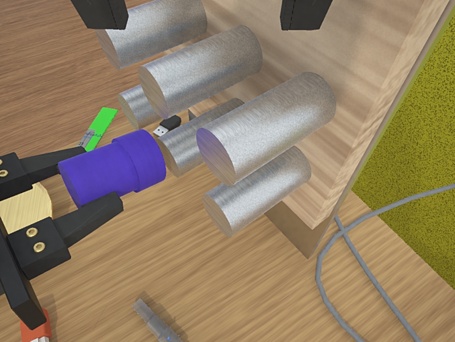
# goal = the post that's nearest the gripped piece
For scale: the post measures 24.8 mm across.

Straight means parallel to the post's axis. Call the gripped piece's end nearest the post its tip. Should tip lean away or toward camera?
toward

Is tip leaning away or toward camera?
away

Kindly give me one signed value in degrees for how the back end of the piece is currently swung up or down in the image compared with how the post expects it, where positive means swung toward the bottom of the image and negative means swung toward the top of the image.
-6°

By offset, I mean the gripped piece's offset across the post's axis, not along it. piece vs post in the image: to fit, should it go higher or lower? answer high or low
low

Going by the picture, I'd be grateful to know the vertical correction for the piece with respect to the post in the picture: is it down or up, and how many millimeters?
Down, 5.5 mm

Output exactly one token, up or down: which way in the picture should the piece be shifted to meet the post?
down
